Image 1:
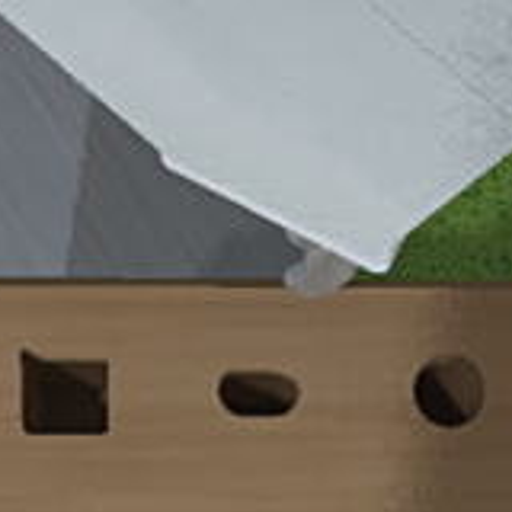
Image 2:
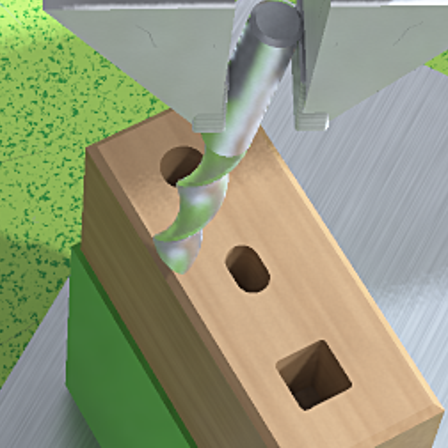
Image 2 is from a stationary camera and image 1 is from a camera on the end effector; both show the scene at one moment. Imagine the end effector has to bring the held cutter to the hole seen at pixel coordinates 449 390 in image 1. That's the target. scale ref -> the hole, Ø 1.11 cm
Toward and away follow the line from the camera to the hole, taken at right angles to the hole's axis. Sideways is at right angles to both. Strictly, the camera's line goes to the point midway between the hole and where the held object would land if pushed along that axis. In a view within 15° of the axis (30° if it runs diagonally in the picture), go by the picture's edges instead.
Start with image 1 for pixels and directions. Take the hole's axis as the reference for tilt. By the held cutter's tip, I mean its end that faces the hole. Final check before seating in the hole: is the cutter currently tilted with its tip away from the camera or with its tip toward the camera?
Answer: It is tilted with its tip 8° away from the camera.
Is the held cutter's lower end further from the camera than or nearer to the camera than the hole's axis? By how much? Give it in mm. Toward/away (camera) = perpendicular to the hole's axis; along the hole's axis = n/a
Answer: 3 mm further
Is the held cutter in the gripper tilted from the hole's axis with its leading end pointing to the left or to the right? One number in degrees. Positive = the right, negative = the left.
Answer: 0
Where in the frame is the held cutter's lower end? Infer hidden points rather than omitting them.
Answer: (320, 273)
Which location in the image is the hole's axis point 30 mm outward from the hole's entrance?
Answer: (503, 331)
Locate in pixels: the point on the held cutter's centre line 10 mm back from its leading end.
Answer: (323, 256)
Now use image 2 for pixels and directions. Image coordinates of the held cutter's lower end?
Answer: (171, 255)
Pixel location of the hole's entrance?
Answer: (184, 167)
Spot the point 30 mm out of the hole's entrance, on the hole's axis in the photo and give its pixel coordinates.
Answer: (191, 104)
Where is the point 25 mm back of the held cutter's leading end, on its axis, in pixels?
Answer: (193, 206)
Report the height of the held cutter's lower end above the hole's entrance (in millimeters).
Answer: 6
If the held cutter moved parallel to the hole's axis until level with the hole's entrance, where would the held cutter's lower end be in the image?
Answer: (169, 266)
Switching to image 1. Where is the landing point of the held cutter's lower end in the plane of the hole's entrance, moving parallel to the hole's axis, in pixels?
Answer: (315, 287)
